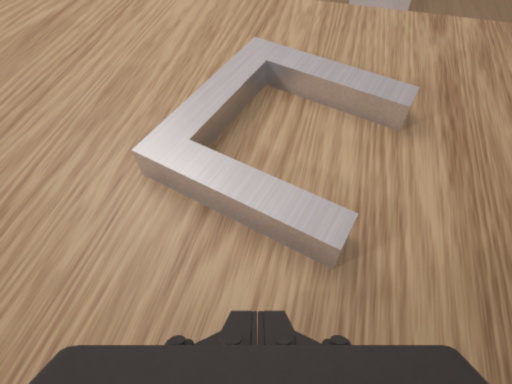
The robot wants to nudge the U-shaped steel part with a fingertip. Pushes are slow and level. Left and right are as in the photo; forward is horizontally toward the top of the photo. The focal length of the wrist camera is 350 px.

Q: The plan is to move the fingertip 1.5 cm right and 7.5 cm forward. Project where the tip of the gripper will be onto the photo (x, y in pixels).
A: (288, 169)

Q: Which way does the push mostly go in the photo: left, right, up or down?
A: up

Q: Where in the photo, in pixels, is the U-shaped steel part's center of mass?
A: (266, 121)

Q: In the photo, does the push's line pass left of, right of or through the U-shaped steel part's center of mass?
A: Right of it

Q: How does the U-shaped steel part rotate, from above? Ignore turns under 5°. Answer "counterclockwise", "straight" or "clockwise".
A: counterclockwise
